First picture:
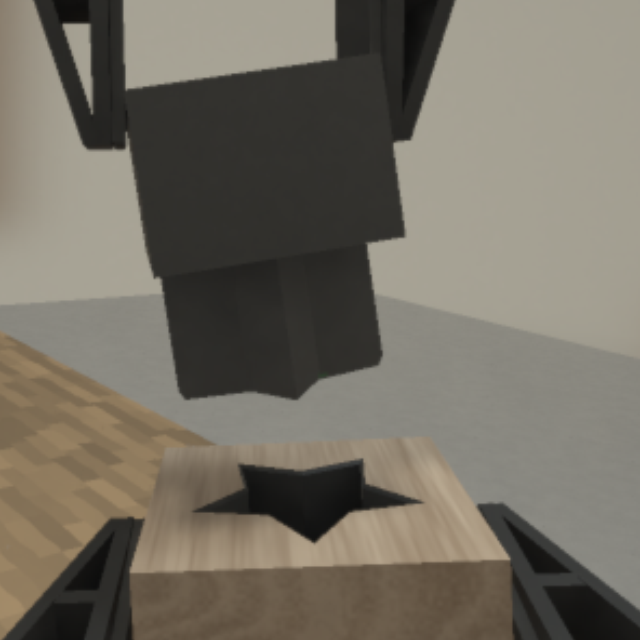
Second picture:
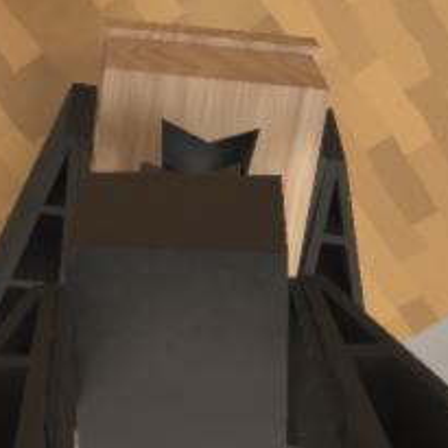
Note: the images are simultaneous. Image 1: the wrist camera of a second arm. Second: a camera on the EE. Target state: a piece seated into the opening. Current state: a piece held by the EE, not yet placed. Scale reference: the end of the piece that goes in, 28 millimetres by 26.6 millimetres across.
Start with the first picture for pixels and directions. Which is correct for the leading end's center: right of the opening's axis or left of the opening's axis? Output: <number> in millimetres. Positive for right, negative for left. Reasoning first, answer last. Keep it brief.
Leading end at (277, 375), opening at (305, 493)
Gap along the axis ≈ 16.4 mm
Pushed straight in, it lands at (283, 490)
Its miss has a component of 22.3 px left
Scale that way ≈ 7.19 px/mm
Offset = 22.3 / 7.19 = 3.1 mm
Final answer: -3.1
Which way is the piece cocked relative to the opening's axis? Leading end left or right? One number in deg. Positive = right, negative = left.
+6
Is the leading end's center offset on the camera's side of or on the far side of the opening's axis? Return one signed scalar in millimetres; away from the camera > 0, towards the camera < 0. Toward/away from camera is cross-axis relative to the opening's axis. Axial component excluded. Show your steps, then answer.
The first picture: leading end at (277, 375), opening at (305, 493)
The second picture: leading end at (192, 218), opening at (202, 182)
Let g be the gap along the axis, d the offset away from the first picture's camera, and s the offset to the right in the first picture
s ≈ -3.1 mm
In the first picture it looks 15.7 mm out along the axis: 0.93 g + 0.36 d = 15.7
In the second picture it looks 6.1 mm out along the axis: 0.48 g - 0.85 d + 0.22 s = 6.1
Solving: g = 16.4 mm, d = 1.3 mm
Final answer: +1.3
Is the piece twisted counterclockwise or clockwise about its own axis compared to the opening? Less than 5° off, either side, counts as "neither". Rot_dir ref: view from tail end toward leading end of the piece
counterclockwise
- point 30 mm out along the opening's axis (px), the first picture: (295, 278)
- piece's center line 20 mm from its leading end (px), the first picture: (256, 233)
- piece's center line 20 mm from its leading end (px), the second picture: (185, 282)
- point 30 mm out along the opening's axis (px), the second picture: (212, 270)
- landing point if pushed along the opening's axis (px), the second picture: (188, 175)
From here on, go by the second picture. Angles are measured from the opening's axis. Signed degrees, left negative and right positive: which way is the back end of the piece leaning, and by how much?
-5°
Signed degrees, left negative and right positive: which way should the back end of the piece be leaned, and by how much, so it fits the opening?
+5°
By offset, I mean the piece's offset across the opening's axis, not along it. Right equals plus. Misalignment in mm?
-2.7 mm
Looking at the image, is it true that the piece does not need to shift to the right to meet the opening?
No
